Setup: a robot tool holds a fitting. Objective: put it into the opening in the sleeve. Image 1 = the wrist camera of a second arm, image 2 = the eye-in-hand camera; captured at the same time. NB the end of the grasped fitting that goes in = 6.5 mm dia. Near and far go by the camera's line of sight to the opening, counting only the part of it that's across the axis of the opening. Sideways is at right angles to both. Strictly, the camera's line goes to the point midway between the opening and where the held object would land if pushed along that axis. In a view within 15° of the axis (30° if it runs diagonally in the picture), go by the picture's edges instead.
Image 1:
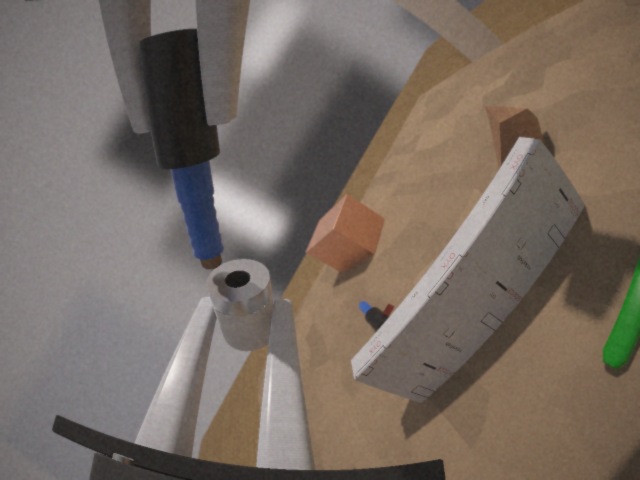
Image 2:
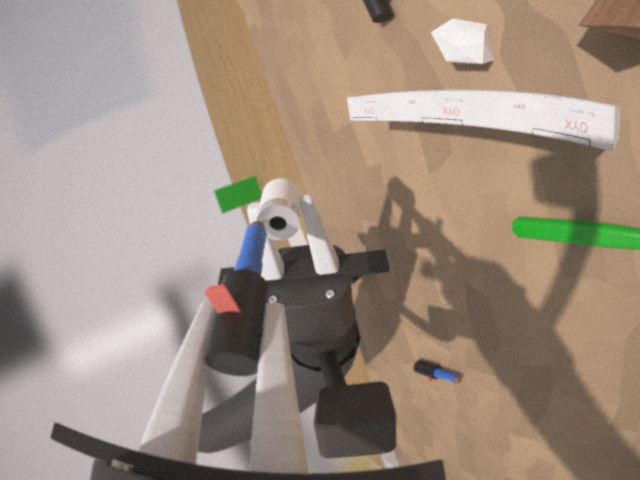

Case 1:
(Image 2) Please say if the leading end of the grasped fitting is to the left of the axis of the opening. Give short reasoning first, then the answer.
Tip at (257, 226), opening at (277, 223)
Gap along the axis ≈ 3.7 mm
Pushed straight in, it lands at (258, 221)
Its miss has a component of 19.3 px to the left
Scale that way ≈ 2.24 px/mm
Offset = 19.3 / 2.24 = 8.6 mm
Final answer: Yes
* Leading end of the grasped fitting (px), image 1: (212, 263)
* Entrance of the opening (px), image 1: (237, 278)
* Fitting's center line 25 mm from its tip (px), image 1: (194, 187)
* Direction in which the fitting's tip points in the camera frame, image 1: [0.00, 0.81, 0.58]
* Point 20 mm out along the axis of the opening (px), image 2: (273, 254)
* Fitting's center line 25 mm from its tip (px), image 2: (248, 268)
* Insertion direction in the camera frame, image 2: [-0.02, -0.67, 0.74]
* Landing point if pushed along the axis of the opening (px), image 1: (214, 272)

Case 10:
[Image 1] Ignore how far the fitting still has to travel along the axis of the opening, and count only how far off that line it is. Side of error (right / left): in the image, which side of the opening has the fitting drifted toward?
Left
